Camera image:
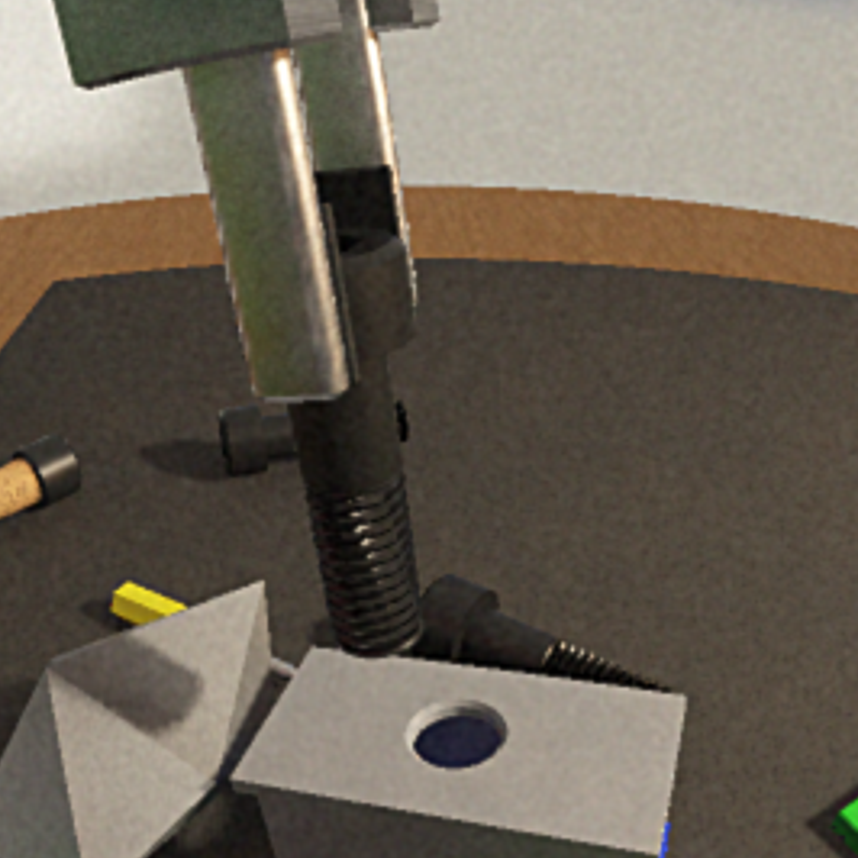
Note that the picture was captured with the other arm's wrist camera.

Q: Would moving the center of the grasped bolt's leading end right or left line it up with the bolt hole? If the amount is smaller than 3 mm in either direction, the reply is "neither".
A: Right
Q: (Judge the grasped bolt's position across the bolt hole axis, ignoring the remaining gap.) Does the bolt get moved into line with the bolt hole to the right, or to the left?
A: right
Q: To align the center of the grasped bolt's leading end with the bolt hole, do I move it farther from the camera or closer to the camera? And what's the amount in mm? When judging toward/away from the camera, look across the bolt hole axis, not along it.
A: Farther, 2 mm
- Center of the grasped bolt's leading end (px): (378, 632)
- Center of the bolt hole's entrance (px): (456, 732)
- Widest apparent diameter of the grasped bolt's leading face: 85 px
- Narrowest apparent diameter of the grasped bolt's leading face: 50 px
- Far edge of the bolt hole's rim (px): (451, 703)
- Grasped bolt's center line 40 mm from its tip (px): (343, 416)
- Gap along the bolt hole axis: 27 mm
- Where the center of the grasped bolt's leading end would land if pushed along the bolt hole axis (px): (395, 746)
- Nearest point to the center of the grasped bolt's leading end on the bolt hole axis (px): (445, 617)
